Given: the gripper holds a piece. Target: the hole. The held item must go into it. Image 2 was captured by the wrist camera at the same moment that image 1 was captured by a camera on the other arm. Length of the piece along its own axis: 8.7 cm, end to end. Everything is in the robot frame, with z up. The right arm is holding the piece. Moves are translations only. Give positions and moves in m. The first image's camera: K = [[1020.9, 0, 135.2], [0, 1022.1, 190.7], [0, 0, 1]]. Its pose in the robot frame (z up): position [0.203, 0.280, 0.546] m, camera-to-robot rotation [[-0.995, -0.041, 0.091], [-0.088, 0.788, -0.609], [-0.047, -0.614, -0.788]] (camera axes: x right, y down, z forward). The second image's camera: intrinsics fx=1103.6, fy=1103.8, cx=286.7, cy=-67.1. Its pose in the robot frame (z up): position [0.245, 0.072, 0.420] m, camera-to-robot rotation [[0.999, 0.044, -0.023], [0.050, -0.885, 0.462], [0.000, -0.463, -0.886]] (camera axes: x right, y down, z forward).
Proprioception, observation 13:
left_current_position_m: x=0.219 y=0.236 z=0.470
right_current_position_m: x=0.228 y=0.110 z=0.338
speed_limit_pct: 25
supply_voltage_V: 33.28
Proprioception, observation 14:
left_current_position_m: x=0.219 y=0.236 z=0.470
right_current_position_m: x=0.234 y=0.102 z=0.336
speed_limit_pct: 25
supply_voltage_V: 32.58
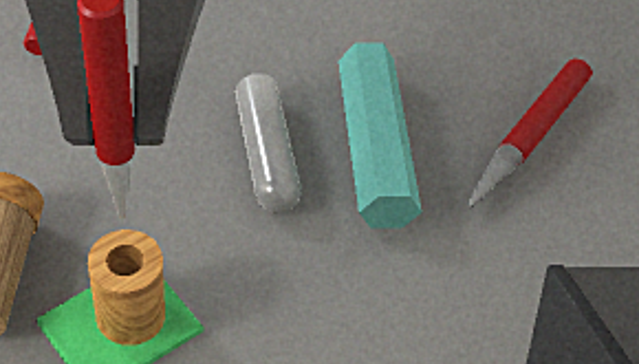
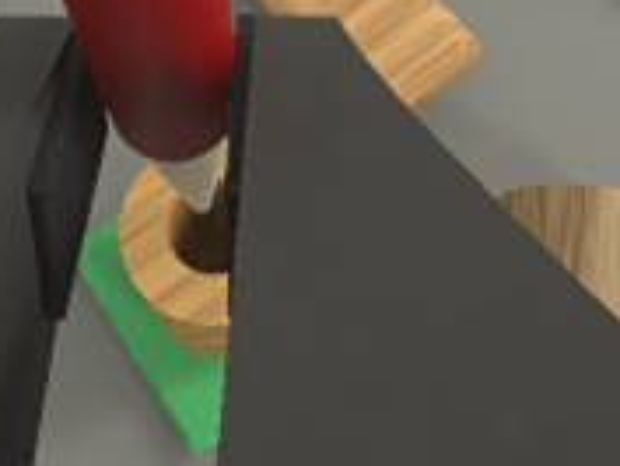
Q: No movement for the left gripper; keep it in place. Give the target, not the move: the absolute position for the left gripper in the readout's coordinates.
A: x=0.219 y=0.236 z=0.470
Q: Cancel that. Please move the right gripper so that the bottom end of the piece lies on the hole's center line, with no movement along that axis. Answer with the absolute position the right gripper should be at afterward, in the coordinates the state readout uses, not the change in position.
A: x=0.234 y=0.104 z=0.336
